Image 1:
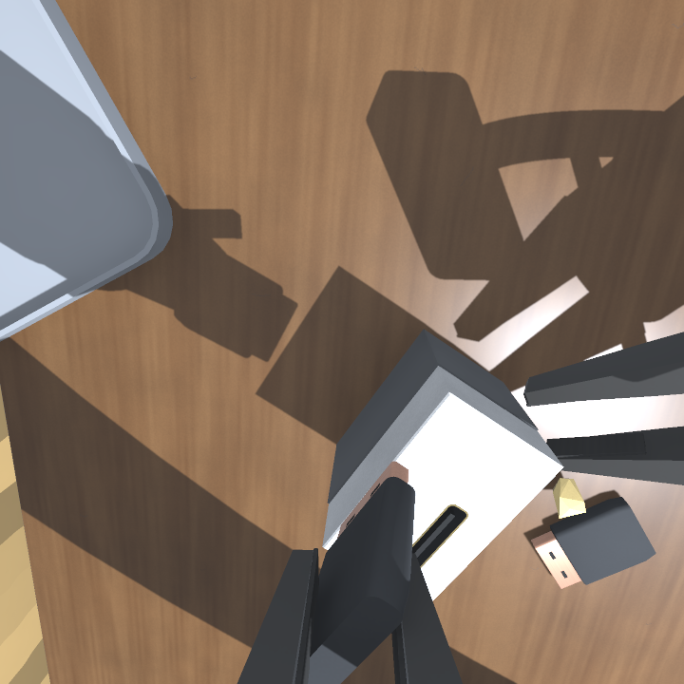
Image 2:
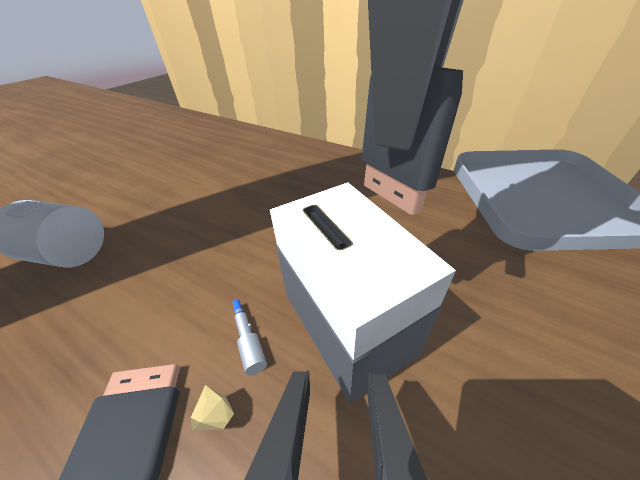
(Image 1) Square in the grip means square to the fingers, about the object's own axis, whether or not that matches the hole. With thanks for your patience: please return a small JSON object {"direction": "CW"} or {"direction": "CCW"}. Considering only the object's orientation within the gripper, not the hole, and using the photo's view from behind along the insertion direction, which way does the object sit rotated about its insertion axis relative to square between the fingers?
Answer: {"direction": "CW"}

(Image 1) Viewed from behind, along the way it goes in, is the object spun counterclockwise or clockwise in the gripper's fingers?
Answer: clockwise

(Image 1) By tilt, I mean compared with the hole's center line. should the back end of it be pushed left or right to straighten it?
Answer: right

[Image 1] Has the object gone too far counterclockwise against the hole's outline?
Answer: Yes

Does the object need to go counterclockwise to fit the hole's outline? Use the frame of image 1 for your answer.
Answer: No

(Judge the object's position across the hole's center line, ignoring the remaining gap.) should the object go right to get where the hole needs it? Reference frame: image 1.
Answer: yes

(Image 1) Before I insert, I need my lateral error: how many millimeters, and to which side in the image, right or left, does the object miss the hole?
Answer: 16.8 mm, left

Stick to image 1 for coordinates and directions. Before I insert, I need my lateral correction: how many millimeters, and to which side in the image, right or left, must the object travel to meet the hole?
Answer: 16.8 mm, right

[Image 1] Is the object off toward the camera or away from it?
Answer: toward
